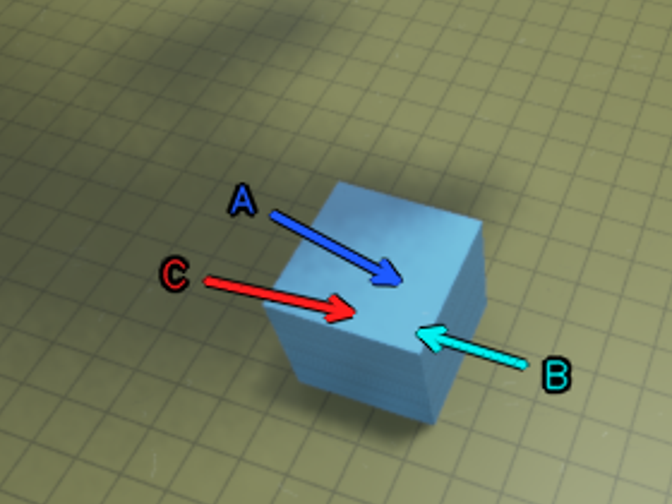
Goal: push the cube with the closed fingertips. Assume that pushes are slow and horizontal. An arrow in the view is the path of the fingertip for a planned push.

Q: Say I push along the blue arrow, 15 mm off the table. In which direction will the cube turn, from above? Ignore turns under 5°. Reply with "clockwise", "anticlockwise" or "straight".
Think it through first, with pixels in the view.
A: The push goes from [273, 215] to [396, 280].
In the view, it goes mostly right.
The center of mass is at [386, 304]. Projected to the push's height, it's at [390, 319].
The push's line passes above the center of mass.
Pushing right, above the center of mass, turns it clockwise.
Answer: clockwise
